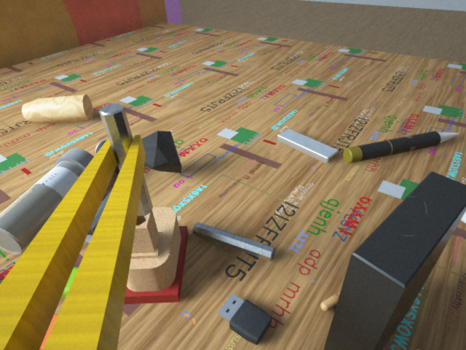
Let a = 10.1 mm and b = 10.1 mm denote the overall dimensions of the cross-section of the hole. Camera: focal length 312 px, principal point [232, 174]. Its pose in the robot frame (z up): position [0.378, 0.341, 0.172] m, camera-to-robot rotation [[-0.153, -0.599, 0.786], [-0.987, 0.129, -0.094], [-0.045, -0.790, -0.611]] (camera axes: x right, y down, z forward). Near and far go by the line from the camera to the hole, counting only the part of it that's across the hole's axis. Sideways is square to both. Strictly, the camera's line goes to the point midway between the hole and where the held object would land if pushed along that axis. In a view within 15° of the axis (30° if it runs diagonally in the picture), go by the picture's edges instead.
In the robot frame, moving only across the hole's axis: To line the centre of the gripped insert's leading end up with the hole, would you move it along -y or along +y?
+y
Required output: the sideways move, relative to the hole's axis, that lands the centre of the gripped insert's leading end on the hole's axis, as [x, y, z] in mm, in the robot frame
[1.1, 5.1, 0.0]
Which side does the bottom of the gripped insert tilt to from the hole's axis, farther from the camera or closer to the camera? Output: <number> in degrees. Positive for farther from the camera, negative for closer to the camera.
2
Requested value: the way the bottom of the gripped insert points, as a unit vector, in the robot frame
[0.04, 0.00, -1.00]
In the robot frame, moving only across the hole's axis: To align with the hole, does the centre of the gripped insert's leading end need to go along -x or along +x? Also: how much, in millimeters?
+x, 1.1 mm
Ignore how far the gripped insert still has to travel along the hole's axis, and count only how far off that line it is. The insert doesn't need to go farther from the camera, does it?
Yes, it does.
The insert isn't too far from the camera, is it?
No, it isn't.
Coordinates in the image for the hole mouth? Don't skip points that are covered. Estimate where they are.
[137, 218]
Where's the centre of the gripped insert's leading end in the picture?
[144, 210]
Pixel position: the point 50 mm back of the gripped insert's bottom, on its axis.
[117, 128]
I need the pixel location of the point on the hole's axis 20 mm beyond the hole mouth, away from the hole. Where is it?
[127, 190]
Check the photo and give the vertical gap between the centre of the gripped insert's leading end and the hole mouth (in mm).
6.4 mm
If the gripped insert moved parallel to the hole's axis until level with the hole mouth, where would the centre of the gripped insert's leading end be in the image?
[146, 218]
